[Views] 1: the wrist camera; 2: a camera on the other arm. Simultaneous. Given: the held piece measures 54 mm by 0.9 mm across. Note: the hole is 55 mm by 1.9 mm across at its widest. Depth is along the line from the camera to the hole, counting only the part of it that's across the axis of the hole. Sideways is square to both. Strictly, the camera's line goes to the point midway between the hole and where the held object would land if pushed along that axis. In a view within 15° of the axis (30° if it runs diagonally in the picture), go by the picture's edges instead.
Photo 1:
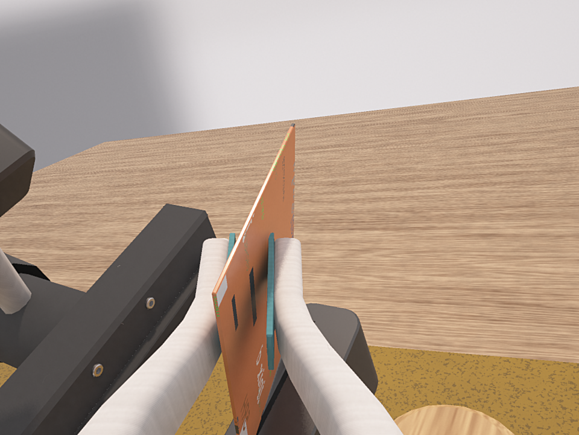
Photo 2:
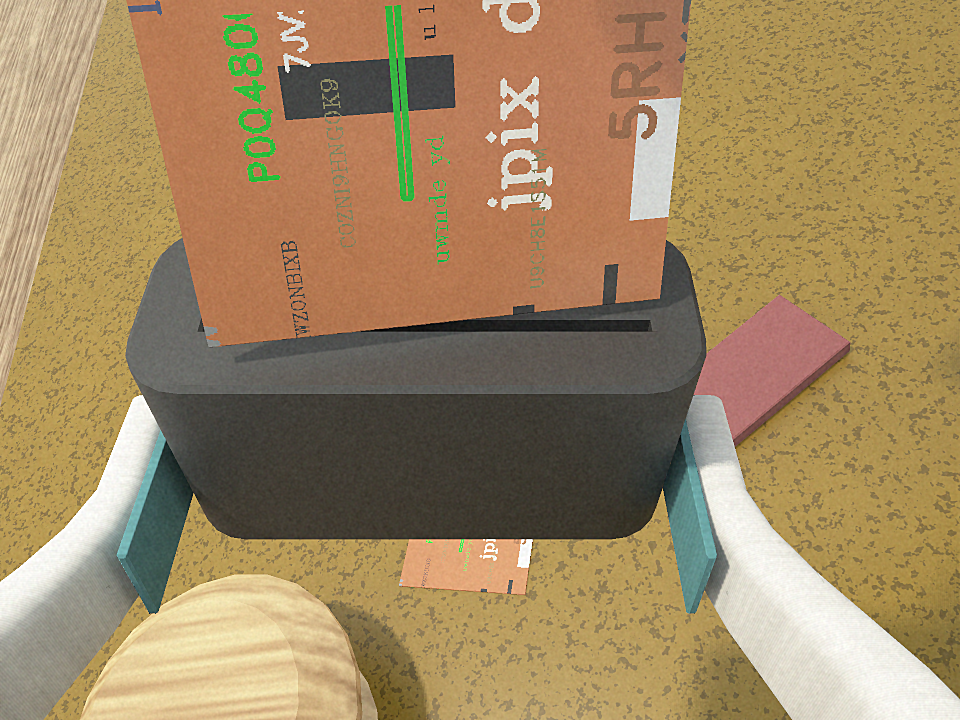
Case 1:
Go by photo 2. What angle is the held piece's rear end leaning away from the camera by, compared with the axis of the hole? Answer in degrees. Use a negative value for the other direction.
18
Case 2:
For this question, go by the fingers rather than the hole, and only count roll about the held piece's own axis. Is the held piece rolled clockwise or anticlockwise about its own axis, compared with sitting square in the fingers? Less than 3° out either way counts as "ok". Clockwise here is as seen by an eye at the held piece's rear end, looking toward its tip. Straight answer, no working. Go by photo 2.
clockwise
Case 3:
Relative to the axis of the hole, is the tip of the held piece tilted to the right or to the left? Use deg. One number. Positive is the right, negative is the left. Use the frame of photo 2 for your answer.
0
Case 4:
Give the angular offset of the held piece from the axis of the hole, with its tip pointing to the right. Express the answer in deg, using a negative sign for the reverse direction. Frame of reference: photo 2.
0
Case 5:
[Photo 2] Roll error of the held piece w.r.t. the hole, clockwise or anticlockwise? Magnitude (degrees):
anticlockwise, 10°
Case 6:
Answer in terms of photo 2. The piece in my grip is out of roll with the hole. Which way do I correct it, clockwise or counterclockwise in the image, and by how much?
Clockwise, by 10°.
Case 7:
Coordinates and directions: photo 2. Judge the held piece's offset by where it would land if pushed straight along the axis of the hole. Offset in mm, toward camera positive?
2 mm
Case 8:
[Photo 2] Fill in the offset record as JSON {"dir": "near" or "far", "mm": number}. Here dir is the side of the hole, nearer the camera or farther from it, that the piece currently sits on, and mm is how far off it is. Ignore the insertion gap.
{"dir": "near", "mm": 2}
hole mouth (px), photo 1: (279, 385)
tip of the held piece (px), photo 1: (270, 385)
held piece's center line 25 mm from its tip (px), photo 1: (268, 345)
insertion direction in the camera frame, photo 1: [0.28, 0.75, 0.60]
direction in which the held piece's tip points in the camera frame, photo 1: [0.00, 0.71, 0.71]
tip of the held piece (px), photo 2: (441, 321)
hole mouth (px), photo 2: (427, 323)
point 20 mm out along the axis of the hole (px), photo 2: (418, 195)
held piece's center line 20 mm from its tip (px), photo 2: (432, 159)
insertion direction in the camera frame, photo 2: [0.00, 0.63, 0.78]
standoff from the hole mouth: 2 mm
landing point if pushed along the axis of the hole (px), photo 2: (442, 333)
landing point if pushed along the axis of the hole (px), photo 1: (272, 389)
